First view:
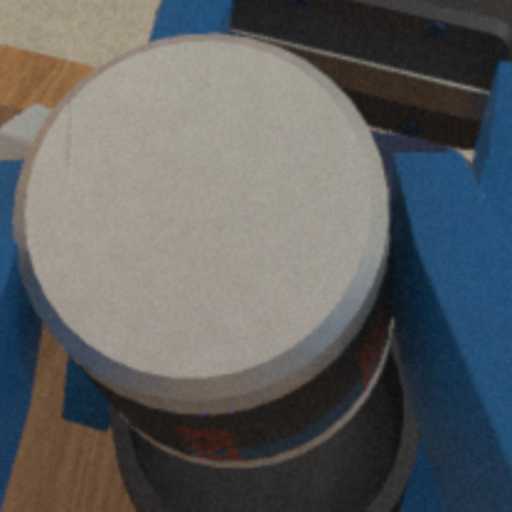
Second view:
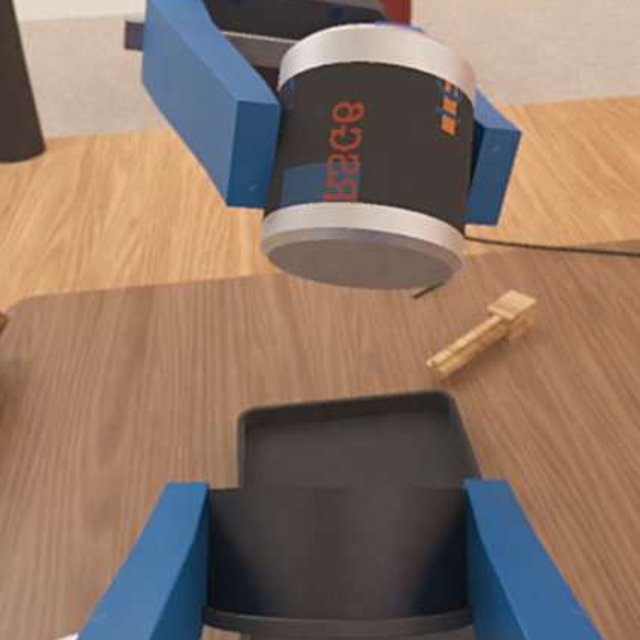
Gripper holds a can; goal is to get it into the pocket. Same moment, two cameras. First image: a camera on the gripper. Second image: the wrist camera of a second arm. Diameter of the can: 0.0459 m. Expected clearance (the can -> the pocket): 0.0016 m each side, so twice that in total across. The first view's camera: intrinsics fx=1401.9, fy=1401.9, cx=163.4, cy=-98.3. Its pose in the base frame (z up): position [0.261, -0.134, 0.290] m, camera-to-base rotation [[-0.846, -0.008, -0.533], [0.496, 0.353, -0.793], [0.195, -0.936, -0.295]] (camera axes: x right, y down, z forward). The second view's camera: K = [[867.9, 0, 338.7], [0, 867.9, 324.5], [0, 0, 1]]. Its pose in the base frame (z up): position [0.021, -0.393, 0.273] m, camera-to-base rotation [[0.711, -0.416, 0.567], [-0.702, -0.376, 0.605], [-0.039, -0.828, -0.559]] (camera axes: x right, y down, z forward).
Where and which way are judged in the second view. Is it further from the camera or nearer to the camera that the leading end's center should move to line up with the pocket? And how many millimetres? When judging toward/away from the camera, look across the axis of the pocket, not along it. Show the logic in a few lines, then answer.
Leading end at [360, 267], pocket at [337, 489]
Gap along the axis ≈ 49.2 mm
Pushed straight in, it lands at [360, 489]
Its miss has a component of 0.2 px nearer to the camera
Scale that way ≈ 0.06 px/mm
Offset = 0.2 / 0.06 = 3.3 mm
So: 3.3 mm further
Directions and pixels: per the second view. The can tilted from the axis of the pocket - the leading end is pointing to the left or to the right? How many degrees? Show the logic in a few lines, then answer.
Leading end at [360, 267]
30 mm back along its center line: [371, 142]
If it were straight, that would be at [359, 142]
The difference has a component of 12.3 px to the right
At about 4.31 px/mm, that's 12.3 / 4.31 = 2.9 mm
Its rear end leans asin(2.9 / 30) = 6° that way, so its leading end points to the left
So: 6° left
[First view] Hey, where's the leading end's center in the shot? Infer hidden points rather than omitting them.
[237, 306]
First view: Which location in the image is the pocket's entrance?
[264, 400]
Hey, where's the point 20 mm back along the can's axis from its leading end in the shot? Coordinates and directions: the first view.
[221, 267]
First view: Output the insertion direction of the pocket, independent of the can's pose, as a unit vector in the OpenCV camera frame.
[0.06, 0.49, 0.87]
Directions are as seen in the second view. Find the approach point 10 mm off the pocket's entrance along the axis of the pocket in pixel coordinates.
[337, 443]
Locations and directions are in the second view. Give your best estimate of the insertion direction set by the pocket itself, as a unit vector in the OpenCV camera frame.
[0.00, 0.98, -0.20]
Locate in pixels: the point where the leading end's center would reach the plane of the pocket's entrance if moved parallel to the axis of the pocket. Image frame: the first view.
[242, 371]
